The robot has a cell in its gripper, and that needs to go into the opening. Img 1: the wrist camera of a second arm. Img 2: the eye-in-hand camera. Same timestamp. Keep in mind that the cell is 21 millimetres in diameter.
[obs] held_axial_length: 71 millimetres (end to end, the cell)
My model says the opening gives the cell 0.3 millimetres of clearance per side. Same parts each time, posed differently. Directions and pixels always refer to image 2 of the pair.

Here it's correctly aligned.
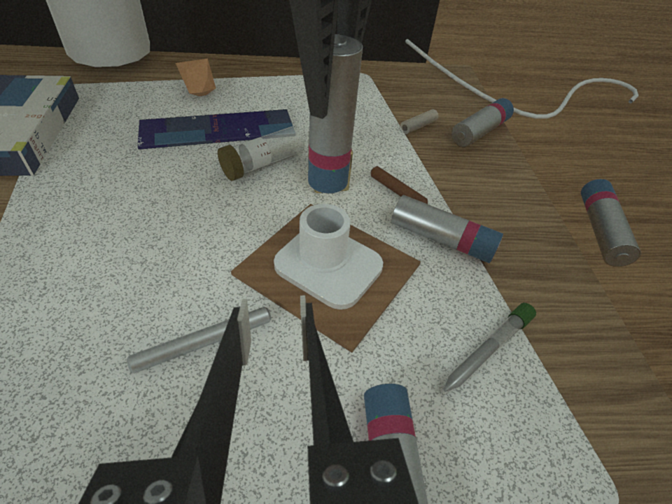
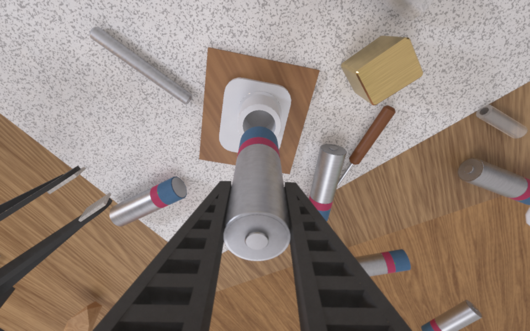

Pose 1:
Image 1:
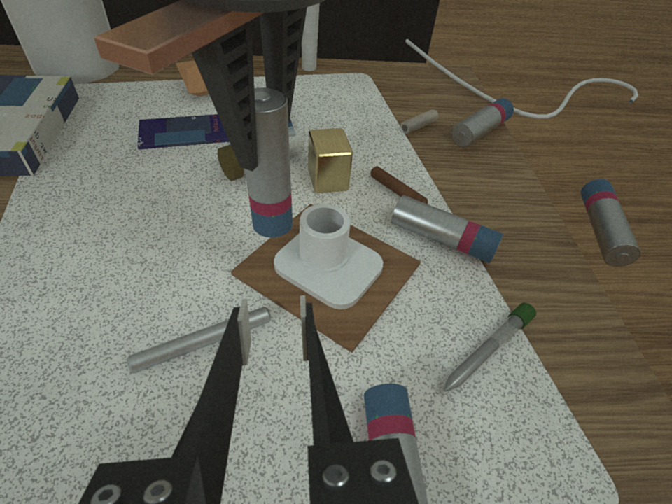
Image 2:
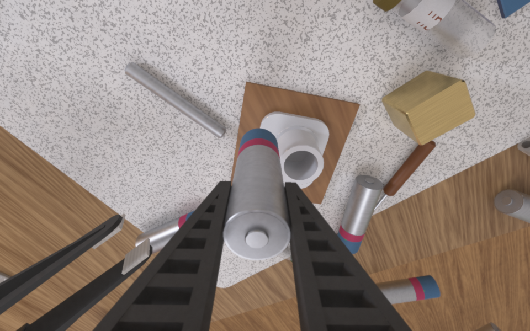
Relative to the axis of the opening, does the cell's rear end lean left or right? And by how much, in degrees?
Right, 0.2 degrees

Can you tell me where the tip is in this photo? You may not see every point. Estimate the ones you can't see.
[258, 145]

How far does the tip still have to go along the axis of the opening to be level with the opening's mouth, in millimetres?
10.4 mm

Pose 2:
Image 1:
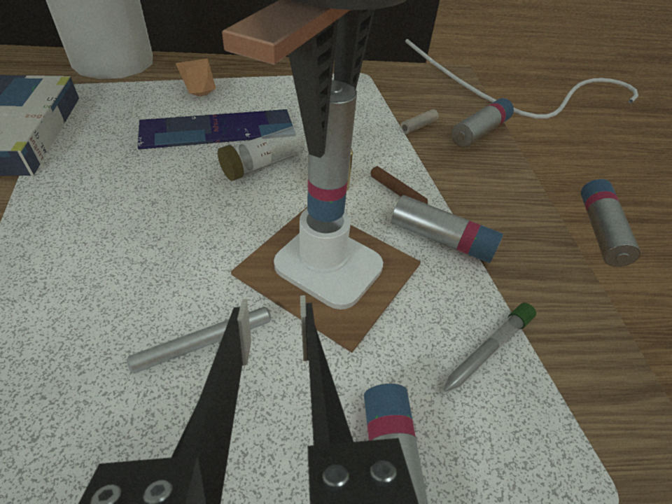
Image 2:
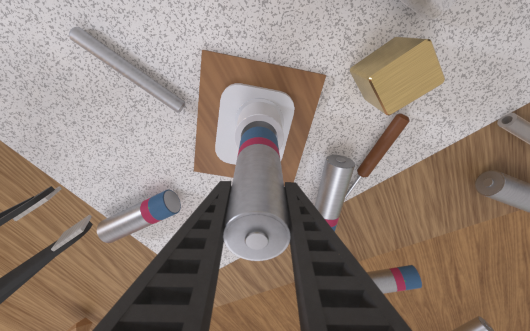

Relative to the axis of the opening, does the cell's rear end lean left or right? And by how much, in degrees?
Left, 0.1 degrees

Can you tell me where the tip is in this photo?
[259, 144]

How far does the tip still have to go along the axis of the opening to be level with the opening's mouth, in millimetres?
8.1 mm

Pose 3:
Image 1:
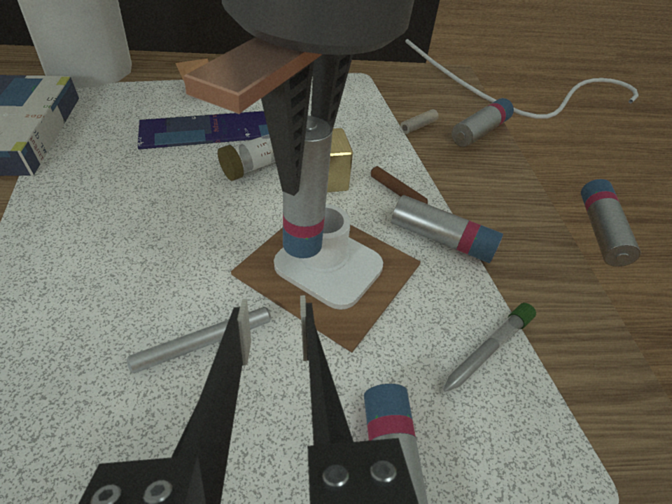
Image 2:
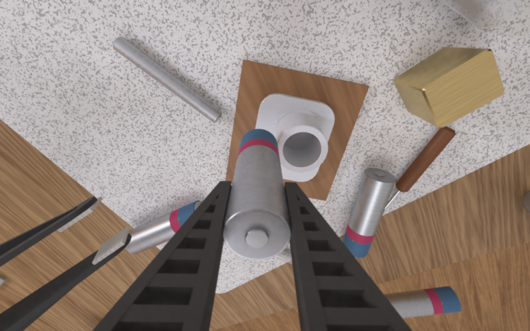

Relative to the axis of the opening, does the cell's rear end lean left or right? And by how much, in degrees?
Right, 2.1 degrees

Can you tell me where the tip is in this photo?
[258, 146]

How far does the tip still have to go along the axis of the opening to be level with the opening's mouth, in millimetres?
0.8 mm

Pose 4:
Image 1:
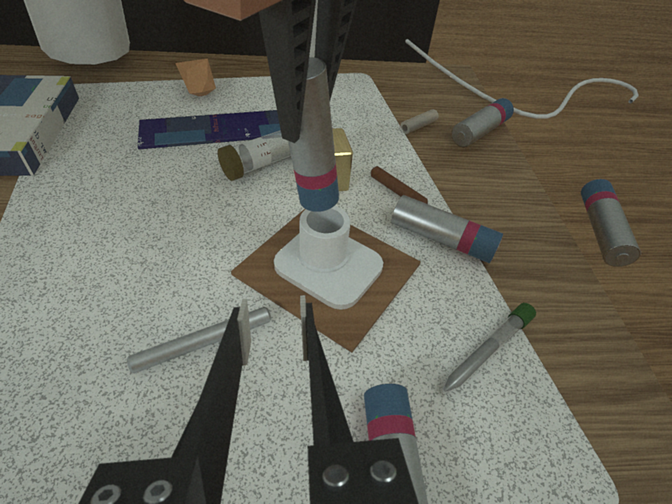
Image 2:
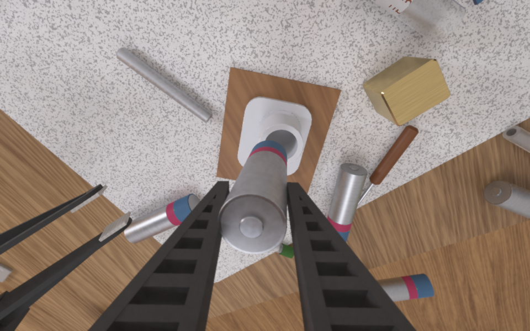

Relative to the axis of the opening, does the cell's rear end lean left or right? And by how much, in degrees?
Left, 3.5 degrees

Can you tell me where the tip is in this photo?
[268, 158]

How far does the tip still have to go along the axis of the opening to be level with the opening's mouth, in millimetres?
21.5 mm
